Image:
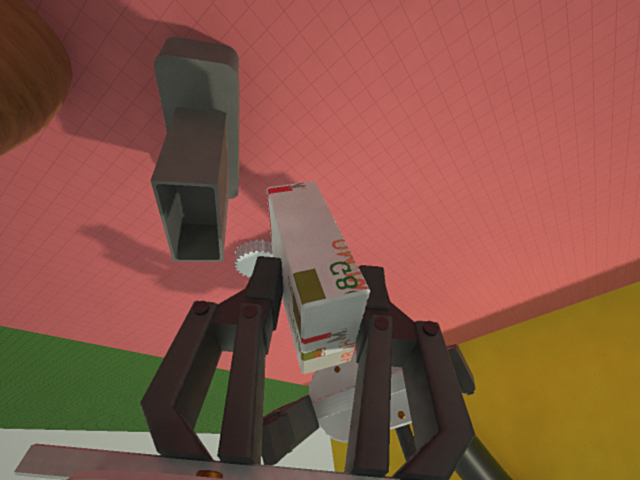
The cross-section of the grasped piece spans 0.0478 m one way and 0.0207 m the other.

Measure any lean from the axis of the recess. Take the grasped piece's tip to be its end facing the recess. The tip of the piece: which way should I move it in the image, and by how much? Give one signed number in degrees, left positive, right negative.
-8.0°
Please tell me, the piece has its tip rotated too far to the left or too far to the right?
Too far to the left.
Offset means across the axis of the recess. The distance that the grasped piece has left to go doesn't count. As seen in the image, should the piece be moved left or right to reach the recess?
Left
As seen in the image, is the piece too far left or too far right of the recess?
Too far right
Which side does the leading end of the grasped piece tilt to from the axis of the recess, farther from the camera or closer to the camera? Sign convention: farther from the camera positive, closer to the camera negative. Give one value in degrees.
6.1
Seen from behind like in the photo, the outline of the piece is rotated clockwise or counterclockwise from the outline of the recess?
counterclockwise
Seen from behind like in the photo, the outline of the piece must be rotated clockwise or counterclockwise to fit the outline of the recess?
clockwise
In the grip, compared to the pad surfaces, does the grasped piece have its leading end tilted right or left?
left
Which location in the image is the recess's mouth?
(192, 227)
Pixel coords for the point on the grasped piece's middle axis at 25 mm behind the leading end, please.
(306, 266)
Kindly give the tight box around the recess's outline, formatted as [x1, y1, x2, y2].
[155, 183, 220, 260]
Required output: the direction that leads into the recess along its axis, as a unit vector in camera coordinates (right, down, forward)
[-0.13, -0.76, 0.64]
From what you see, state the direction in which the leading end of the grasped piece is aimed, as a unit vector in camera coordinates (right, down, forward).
[-0.29, -0.69, 0.67]
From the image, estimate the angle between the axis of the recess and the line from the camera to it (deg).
48.2
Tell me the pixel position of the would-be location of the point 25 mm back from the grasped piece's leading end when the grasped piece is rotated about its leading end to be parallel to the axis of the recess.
(297, 271)
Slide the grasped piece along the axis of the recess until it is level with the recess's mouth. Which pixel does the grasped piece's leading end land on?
(291, 220)
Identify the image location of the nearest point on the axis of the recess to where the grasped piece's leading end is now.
(191, 233)
